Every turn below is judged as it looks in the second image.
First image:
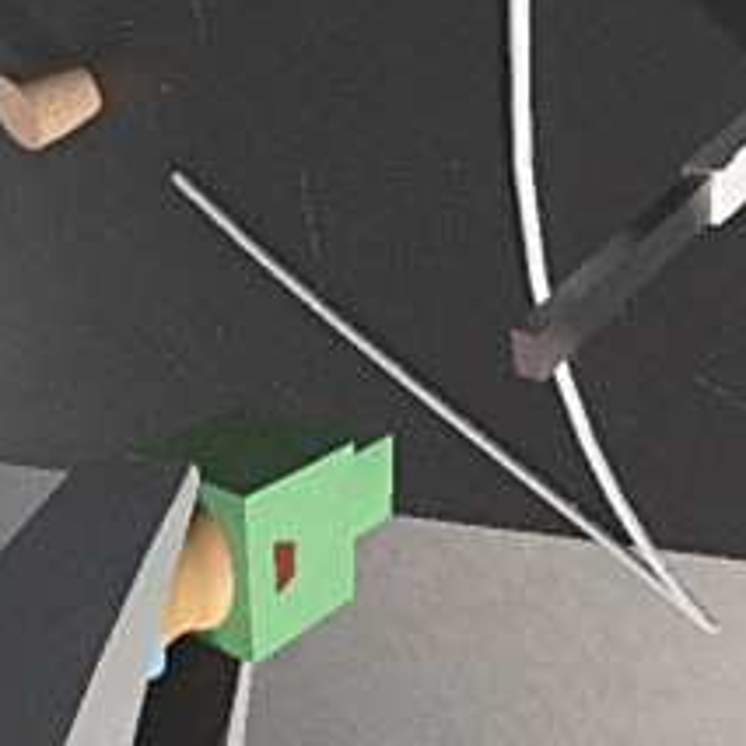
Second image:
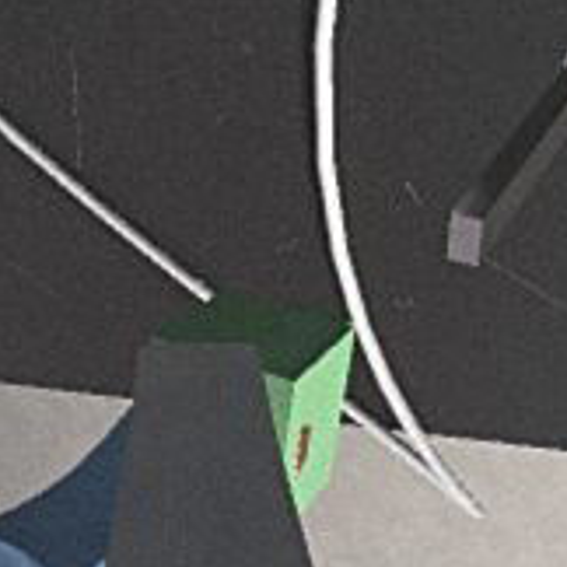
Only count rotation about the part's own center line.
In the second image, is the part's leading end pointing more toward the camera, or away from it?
away
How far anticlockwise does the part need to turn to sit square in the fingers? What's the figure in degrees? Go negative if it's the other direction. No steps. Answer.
-6
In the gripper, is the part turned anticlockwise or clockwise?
anticlockwise
